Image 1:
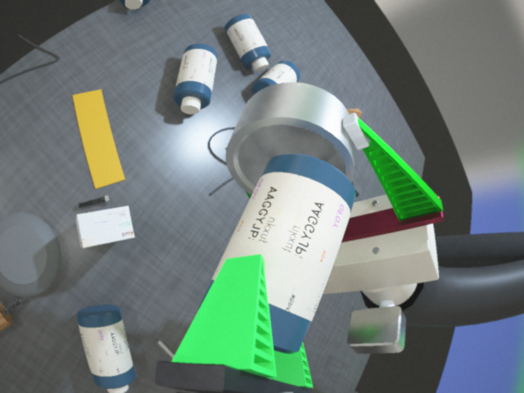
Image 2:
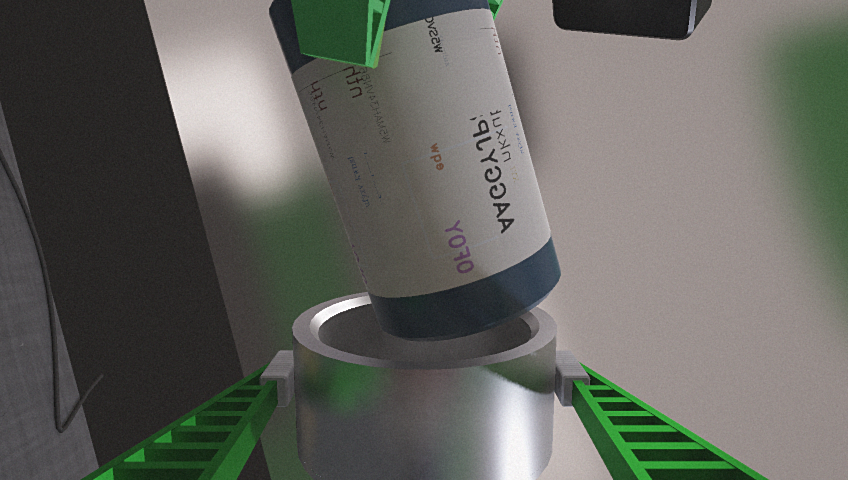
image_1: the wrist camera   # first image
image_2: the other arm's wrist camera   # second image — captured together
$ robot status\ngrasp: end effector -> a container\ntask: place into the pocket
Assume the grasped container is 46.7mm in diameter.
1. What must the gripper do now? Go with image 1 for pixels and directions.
Swing the container's rear end 11 degrees right and 14 degrees to the near side, pivoting on its leading end. Move the container 12.3 mm left. Then guide it straight in.
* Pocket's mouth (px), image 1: (288, 170)
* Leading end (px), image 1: (311, 180)
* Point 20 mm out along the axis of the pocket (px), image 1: (282, 200)
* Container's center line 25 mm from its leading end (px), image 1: (293, 225)
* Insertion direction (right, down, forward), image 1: [0.21, -0.78, 0.60]
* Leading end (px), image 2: (470, 299)
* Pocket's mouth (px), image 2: (424, 319)
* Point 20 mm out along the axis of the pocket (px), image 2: (424, 243)
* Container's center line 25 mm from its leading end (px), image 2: (440, 205)
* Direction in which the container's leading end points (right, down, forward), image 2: [0.30, 0.93, 0.21]
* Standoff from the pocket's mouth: 6.7 mm
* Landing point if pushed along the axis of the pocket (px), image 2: (469, 325)
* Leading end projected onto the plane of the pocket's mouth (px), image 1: (312, 170)
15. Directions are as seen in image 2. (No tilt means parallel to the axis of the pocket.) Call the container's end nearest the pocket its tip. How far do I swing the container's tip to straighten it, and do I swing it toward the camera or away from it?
5°, toward the camera
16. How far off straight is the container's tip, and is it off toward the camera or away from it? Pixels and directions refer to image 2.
5°, away from the camera
